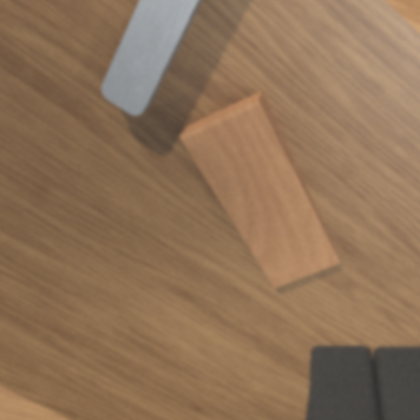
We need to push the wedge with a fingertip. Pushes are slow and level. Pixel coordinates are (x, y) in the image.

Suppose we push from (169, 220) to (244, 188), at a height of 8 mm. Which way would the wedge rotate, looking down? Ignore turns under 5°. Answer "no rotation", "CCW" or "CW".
no rotation
